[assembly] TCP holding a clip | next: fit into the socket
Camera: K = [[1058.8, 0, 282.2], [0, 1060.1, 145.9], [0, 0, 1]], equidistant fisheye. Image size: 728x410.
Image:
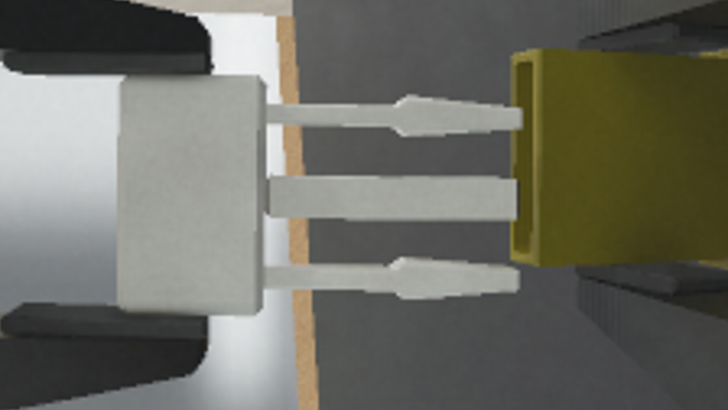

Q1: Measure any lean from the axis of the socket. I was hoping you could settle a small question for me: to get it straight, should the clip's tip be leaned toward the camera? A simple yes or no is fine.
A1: No
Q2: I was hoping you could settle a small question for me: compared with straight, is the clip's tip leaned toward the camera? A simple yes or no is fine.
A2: Yes
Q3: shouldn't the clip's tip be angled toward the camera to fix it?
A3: no
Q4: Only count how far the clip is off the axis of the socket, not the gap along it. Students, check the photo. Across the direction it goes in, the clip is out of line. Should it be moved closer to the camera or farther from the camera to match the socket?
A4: Farther
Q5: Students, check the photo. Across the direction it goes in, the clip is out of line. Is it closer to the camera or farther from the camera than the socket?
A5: Closer
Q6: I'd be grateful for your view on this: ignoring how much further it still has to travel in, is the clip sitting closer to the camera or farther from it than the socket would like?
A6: closer
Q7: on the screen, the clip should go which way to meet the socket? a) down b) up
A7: b
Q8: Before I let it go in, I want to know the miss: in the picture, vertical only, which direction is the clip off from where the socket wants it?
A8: Down
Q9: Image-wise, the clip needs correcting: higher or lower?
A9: Higher
